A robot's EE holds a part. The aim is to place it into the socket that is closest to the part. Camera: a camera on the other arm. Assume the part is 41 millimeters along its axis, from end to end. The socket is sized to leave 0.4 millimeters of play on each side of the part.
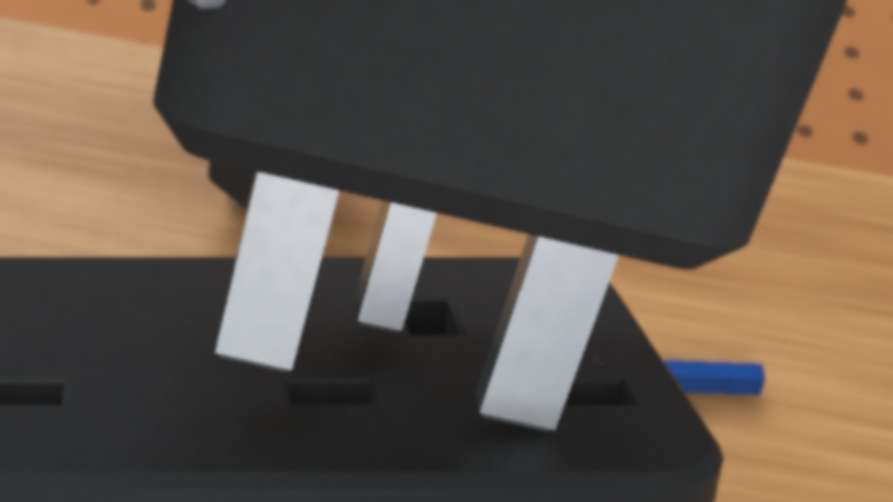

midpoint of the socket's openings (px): (441, 346)
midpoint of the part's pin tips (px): (379, 344)
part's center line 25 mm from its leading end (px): (463, 59)
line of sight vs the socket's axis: 67°
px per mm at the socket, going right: 11.0
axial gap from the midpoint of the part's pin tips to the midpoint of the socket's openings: 3 mm
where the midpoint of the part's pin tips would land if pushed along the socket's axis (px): (377, 372)
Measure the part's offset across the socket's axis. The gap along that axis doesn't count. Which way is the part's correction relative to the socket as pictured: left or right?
Right
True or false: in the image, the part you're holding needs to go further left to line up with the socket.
False
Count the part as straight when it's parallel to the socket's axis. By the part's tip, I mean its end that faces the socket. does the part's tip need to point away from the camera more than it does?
yes
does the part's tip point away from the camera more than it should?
no
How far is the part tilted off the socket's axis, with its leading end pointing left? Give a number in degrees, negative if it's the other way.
11
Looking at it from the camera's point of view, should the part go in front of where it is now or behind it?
behind
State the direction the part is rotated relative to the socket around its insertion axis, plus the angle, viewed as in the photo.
clockwise, 5°
